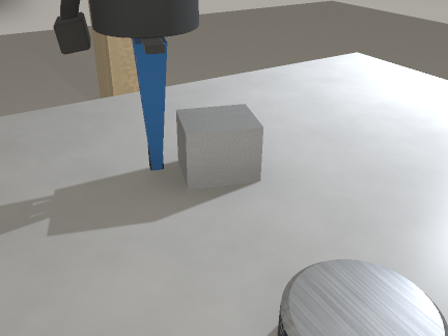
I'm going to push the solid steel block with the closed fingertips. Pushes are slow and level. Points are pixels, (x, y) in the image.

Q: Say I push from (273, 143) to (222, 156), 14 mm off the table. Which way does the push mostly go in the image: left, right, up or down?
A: left

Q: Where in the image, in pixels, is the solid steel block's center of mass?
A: (217, 145)

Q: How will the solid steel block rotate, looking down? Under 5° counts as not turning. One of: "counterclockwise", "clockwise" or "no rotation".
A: no rotation
